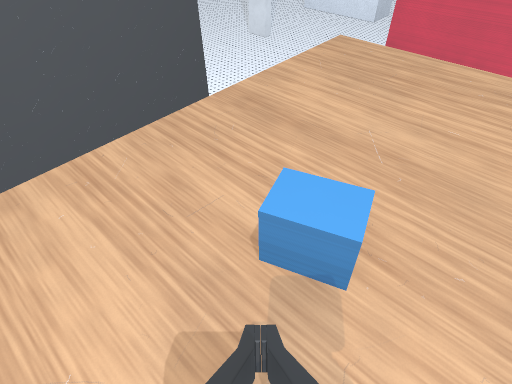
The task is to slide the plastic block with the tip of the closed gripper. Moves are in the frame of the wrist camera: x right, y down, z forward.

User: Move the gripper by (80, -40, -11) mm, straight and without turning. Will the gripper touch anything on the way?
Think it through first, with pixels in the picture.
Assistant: Path of the gripper's tip: (260, 338) to (473, 244)
Height above the table: 16 mm to 51 mm
Nothing is in the way.
Answer: No.
